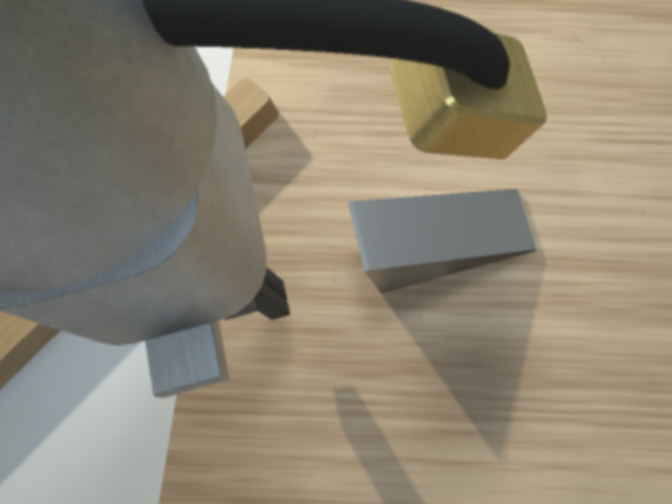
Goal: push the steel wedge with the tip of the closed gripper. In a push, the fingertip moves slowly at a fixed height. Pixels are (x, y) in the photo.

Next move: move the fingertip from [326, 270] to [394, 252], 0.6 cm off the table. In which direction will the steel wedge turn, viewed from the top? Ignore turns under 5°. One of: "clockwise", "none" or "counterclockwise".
none
